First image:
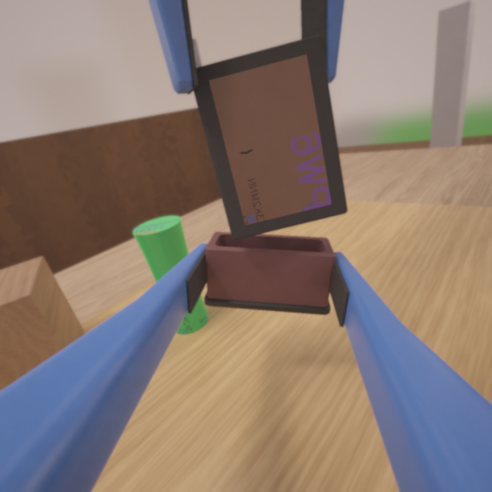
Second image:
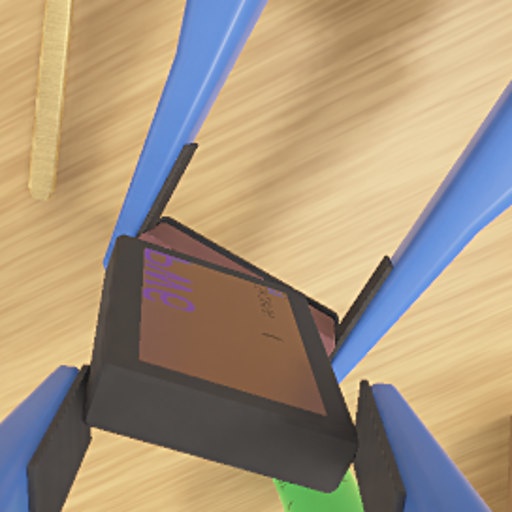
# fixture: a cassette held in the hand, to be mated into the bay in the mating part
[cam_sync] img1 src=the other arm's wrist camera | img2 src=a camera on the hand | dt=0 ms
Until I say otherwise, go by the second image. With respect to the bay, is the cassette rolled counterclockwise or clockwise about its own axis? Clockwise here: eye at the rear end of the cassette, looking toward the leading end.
Counterclockwise
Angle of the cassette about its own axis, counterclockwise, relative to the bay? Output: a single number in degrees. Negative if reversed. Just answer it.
8
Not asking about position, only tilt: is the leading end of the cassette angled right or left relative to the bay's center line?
Left
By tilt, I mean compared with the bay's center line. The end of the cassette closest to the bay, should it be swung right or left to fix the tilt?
It should be swung right.
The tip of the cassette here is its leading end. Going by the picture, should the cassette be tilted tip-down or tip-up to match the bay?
tip-down
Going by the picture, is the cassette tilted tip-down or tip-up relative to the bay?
tip-up
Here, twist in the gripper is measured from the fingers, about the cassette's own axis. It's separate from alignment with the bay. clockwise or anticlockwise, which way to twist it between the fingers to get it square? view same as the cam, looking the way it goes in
anticlockwise
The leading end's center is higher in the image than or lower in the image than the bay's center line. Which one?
Higher
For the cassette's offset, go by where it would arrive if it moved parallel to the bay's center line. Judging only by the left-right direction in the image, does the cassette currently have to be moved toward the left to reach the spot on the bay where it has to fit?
No
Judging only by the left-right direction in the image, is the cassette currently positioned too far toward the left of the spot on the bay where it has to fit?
Yes
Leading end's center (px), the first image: (288, 224)
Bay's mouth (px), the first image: (269, 242)
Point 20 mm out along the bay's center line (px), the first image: (272, 199)
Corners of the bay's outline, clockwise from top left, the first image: (219, 233), (321, 239), (326, 252), (213, 246)
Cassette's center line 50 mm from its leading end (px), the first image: (260, 93)
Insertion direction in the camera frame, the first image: [-0.02, 0.92, 0.40]
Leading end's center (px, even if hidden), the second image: (205, 286)
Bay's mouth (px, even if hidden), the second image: (218, 323)
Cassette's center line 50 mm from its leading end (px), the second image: (219, 397)
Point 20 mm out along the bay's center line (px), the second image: (208, 342)
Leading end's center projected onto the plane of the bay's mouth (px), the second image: (212, 277)
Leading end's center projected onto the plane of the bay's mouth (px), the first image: (285, 251)
